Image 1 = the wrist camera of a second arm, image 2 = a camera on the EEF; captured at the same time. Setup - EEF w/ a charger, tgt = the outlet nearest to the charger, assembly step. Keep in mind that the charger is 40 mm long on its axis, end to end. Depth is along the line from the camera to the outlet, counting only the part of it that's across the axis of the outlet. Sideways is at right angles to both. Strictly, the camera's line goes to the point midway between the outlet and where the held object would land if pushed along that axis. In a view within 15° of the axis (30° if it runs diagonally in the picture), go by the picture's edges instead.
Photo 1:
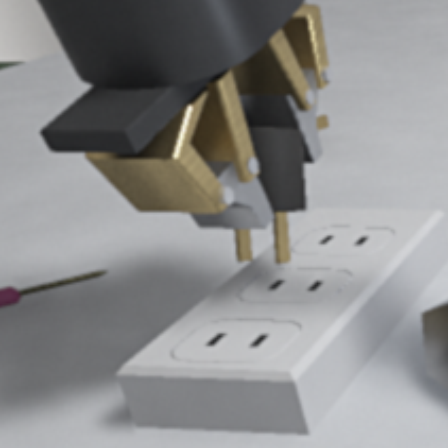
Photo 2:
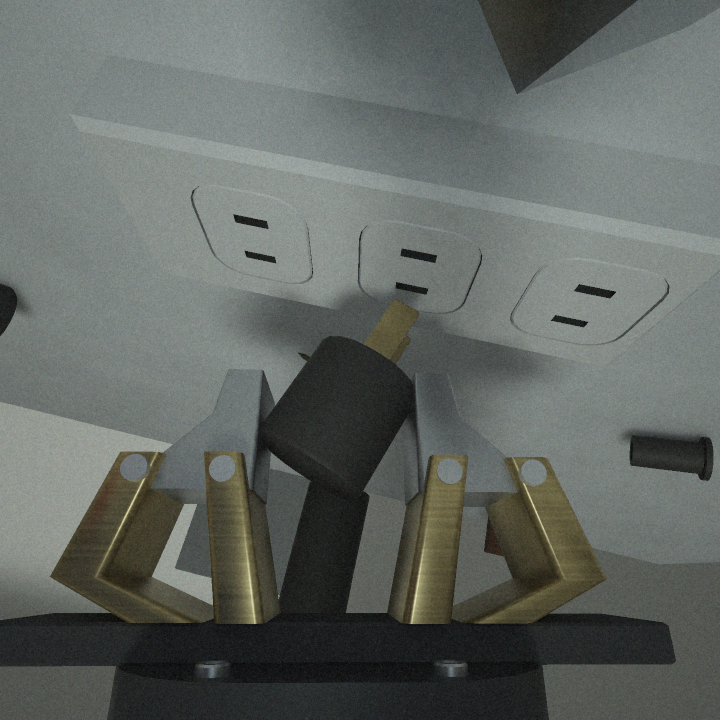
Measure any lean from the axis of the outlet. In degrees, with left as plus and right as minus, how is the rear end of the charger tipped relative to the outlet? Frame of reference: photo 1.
-10.2°
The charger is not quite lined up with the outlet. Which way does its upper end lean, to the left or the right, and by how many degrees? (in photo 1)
To the right, 10.2°
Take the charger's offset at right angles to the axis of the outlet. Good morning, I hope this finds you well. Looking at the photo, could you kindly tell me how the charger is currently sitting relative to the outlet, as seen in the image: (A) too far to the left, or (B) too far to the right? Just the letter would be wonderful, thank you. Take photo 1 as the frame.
A
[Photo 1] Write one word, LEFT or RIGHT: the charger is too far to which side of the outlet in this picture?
LEFT
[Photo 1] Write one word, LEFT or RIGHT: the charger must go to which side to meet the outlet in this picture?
RIGHT
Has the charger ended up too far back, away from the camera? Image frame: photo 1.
Yes
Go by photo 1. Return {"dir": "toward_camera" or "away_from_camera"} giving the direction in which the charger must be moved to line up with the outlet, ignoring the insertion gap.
{"dir": "toward_camera"}
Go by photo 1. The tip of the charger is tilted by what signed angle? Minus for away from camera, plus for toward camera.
+15.0°
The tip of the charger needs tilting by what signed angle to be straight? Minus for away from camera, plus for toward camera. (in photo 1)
-15.0°
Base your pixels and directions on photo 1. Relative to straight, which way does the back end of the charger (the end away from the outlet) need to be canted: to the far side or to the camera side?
Camera side
